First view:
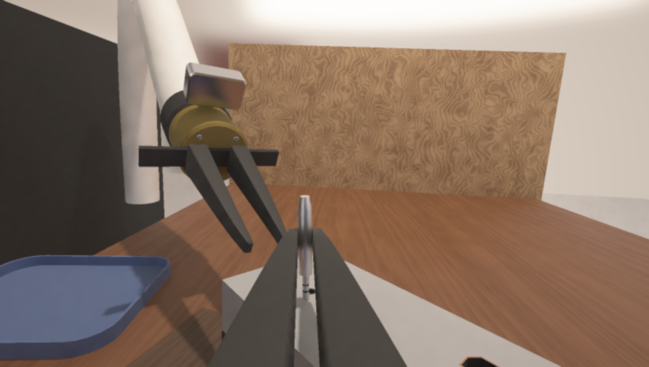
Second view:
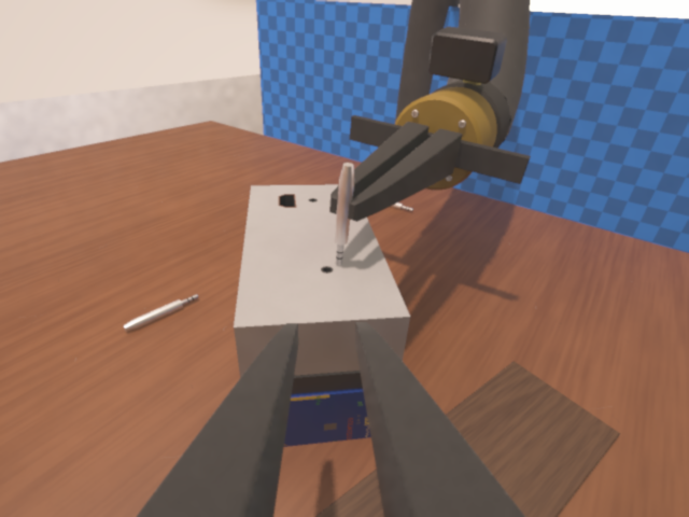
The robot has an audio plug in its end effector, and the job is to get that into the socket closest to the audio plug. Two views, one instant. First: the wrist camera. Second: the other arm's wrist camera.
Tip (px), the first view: (305, 298)
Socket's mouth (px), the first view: (310, 291)
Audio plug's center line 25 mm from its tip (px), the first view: (305, 252)
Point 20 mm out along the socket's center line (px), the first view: (312, 256)
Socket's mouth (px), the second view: (326, 269)
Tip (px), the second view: (338, 264)
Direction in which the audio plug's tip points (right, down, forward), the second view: [-0.09, 0.83, 0.55]
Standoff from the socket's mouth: 0.2 mm
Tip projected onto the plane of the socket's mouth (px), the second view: (338, 264)
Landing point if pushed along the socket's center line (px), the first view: (305, 298)

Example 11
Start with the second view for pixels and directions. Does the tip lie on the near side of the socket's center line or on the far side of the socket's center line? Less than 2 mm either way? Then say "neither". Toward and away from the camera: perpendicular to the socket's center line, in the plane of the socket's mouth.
Far side

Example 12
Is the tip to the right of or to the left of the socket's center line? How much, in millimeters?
5.9 mm right
